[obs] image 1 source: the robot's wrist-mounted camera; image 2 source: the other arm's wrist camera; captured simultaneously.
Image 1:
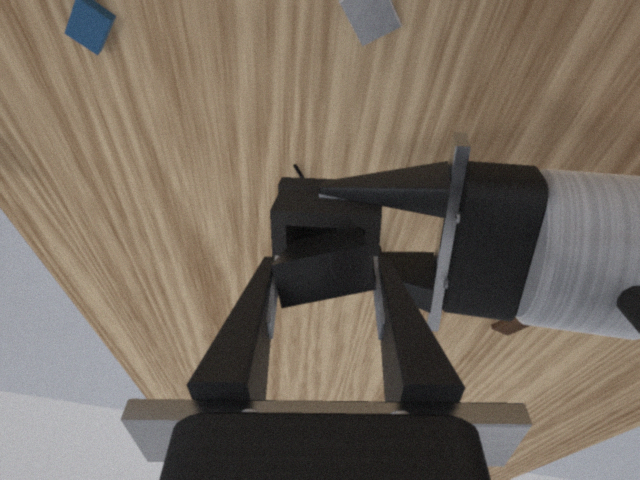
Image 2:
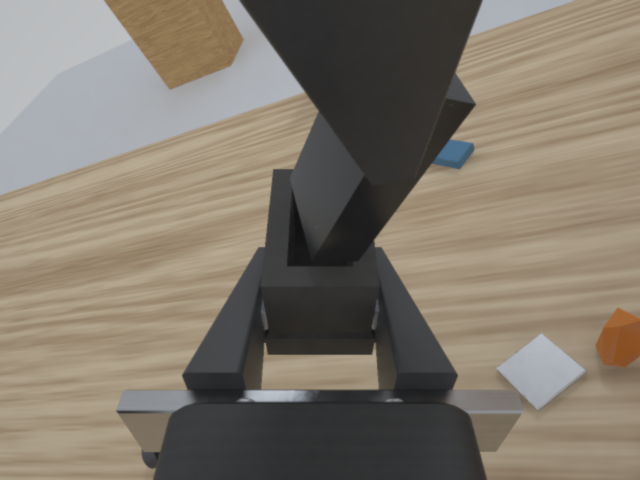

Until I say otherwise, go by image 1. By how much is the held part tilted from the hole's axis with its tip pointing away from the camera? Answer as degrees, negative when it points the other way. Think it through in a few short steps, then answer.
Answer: If it were straight, the held part would be seen about 30° from end-on
It's seen about 9° from end-on
Its tail end leans 30 - 9 = 21° closer to the camera, so its tip points farther from the camera
Answer: 21
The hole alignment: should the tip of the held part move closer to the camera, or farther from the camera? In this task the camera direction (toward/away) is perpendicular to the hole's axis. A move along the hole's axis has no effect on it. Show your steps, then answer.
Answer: Image 1: tip at [330, 249], hole at [324, 246]
Image 2: tip at [322, 218], hole at [319, 220]
Let g be the gap along the axis, d the offset away from image 1's camera, and s the offset to the right in image 1
s ≈ 2.7 mm
In image 1 it looks 1.1 mm out along the axis: 0.49 g + 0.87 d - 0.01 s = 1.1
In image 2 it looks 0.9 mm out along the axis: 0.68 g + 0.1 d - 0.73 s = 0.9
Solving: g = 4.4 mm, d = -1.2 mm
Answer: Farther
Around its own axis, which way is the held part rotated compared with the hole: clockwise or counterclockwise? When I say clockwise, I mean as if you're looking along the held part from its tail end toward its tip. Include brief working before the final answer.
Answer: Across its tip, its midline runs from [296, 256] to [364, 242]
Matched to the hole, that would run from [295, 248] to [365, 251]
So it's rolled about 15° counterclockwise
Answer: Counterclockwise
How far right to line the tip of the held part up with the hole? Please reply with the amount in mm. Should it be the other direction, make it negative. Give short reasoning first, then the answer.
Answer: Tip at [330, 249], hole at [324, 246]
Gap along the axis ≈ 4.4 mm
Pushed straight in, it lands at [330, 244]
Its miss has a component of 5.9 px right
Scale that way ≈ 2.19 px/mm
Offset = 5.9 / 2.19 = 2.7 mm
Answer: -2.7
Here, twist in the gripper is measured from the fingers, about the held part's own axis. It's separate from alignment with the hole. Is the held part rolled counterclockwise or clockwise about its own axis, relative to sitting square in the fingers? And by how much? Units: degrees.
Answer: 13° counterclockwise
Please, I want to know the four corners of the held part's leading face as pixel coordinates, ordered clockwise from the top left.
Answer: [292, 240], [361, 226], [368, 258], [299, 272]
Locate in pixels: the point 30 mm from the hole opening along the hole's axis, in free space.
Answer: [318, 282]
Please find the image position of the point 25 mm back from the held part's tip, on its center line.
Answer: [327, 259]
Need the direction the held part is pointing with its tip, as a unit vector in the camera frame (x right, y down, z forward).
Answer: [0.06, -0.14, 0.99]
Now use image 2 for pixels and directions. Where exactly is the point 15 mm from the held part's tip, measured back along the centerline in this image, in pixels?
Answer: [341, 184]
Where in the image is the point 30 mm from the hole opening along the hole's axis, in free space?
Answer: [319, 142]
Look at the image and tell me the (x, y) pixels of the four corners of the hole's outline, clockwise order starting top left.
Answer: [291, 182], [348, 182], [353, 266], [286, 266]
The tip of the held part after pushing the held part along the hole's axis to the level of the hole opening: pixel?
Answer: [322, 227]
